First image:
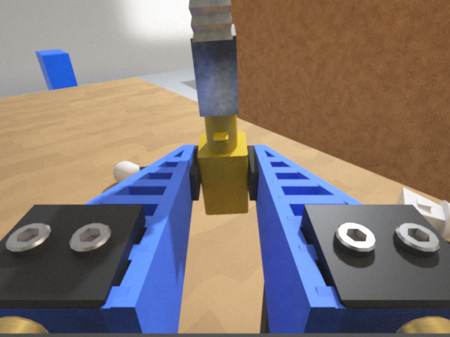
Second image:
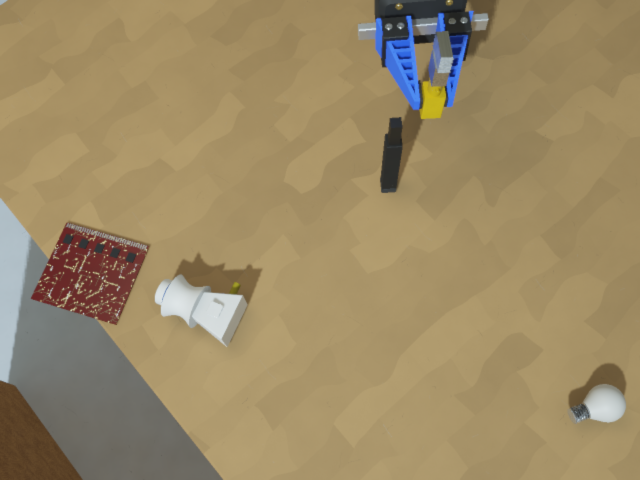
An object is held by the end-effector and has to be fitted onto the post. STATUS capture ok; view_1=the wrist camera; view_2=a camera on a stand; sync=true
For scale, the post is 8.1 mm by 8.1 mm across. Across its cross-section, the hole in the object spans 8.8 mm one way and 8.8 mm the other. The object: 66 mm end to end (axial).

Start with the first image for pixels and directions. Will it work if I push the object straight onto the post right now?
Not yet. Swing the object's upper end 6.0° farther from the camera, pivoting on its bottom. Shift the object 22.1 mm right and 4.1 mm farther from the camera. Then push it straight on.
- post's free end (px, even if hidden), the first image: [288, 223]
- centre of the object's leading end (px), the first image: [226, 200]
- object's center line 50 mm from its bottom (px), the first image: [215, 42]
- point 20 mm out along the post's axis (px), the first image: [294, 177]
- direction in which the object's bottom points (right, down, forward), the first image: [0.06, 0.81, 0.59]
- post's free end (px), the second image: [396, 122]
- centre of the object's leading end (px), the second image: [429, 110]
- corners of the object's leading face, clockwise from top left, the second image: [418, 102], [438, 101], [441, 118], [420, 119]
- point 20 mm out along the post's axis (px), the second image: [398, 107]
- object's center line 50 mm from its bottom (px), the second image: [440, 61]
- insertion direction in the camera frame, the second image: [0.02, 0.36, 0.93]
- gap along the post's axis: 11.7 mm
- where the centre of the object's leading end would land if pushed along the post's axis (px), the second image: [427, 119]
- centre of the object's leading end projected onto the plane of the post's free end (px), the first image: [227, 225]
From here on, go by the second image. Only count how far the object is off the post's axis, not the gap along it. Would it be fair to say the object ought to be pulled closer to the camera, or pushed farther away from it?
pulled
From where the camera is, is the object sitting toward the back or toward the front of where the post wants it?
back
